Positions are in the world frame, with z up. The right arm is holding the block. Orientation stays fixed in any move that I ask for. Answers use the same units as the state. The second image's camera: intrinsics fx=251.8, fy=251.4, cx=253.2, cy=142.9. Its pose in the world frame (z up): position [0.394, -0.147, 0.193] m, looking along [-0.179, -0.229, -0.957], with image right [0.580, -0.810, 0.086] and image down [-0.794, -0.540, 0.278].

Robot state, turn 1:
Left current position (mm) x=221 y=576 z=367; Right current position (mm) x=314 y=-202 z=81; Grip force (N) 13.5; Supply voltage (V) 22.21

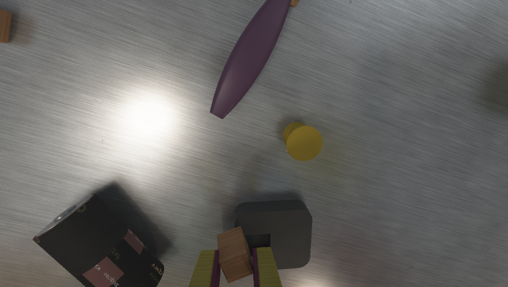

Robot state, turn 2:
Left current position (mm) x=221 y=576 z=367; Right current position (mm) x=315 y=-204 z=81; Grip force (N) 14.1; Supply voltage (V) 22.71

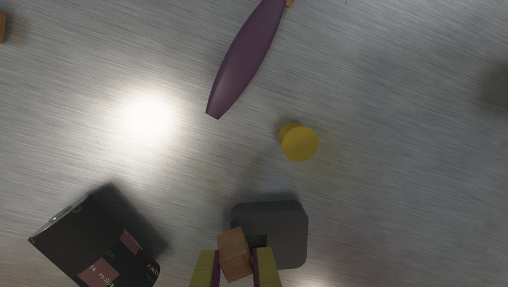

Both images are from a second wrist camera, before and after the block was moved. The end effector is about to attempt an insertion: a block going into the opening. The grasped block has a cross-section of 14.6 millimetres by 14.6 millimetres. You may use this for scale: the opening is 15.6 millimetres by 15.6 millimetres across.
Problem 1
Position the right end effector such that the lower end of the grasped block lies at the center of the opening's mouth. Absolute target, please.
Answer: x=317 y=-218 z=80
